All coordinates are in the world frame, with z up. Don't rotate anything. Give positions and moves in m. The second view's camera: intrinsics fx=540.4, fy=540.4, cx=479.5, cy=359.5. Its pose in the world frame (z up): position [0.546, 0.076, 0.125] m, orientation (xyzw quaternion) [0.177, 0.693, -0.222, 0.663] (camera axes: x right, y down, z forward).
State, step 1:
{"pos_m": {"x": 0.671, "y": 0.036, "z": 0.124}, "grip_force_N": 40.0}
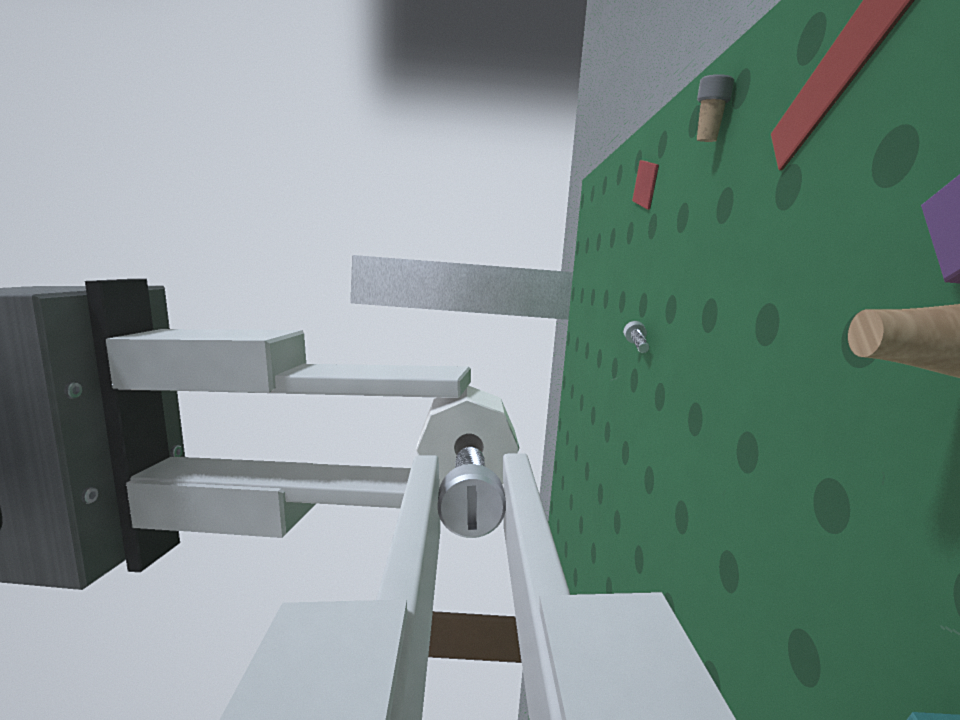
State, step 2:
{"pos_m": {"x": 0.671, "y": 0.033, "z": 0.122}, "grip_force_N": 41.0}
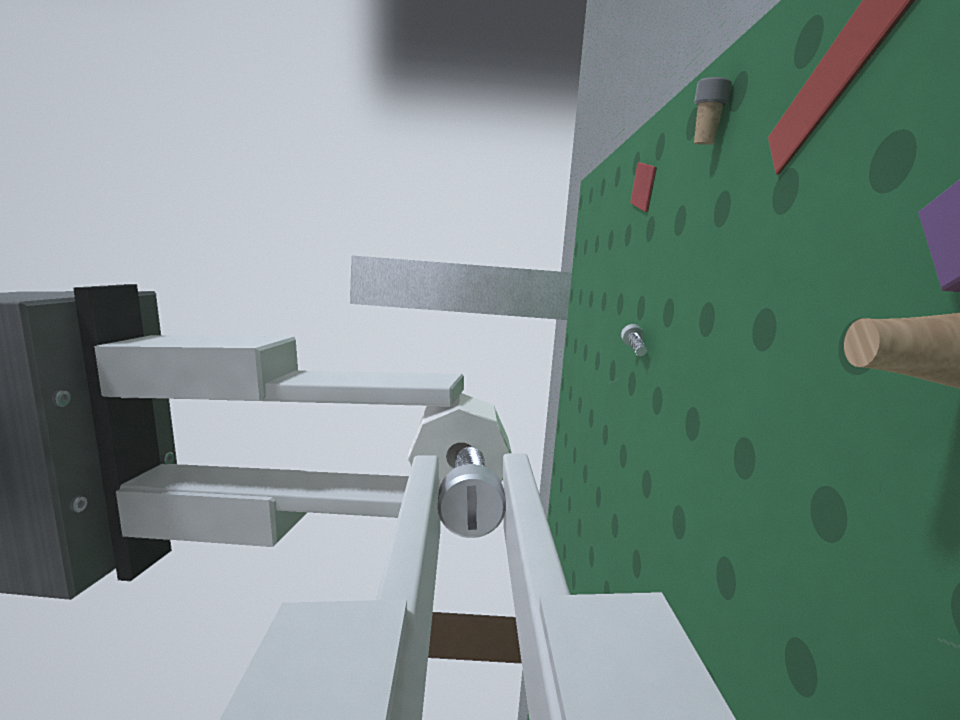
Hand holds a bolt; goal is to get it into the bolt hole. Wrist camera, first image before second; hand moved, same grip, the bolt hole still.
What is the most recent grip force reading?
41.0 N
